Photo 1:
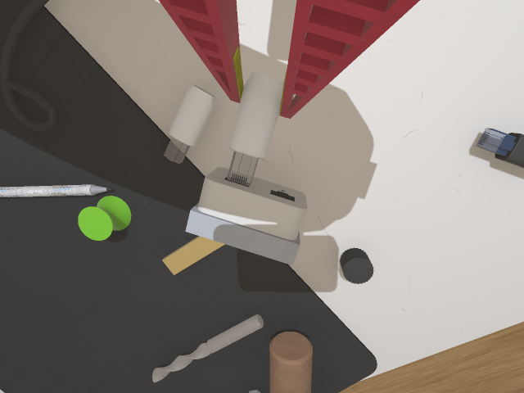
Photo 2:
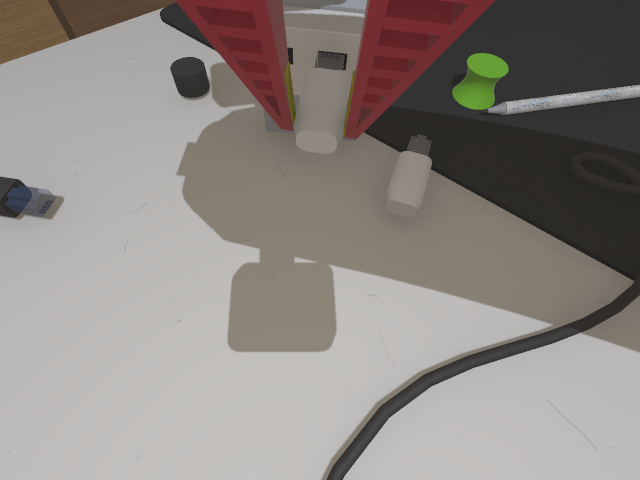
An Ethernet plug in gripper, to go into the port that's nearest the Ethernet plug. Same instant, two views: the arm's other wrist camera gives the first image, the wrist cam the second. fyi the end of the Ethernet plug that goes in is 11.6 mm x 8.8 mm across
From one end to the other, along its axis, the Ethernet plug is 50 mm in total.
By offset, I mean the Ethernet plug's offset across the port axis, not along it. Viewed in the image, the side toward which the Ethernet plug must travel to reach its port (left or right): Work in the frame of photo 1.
Left
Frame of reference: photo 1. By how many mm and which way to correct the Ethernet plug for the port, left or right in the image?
0.7 mm left
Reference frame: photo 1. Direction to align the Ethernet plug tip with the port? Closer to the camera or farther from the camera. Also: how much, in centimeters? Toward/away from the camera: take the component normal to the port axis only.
0.01 cm farther
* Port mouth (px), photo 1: (237, 181)
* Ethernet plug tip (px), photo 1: (239, 181)
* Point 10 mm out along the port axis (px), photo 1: (243, 162)
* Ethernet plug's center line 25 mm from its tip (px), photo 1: (252, 132)
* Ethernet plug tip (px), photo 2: (330, 60)
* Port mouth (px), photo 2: (332, 60)
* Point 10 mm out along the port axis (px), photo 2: (329, 74)
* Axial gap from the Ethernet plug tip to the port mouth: 0.01 cm
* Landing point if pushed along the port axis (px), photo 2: (330, 60)
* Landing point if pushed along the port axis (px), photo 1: (239, 182)
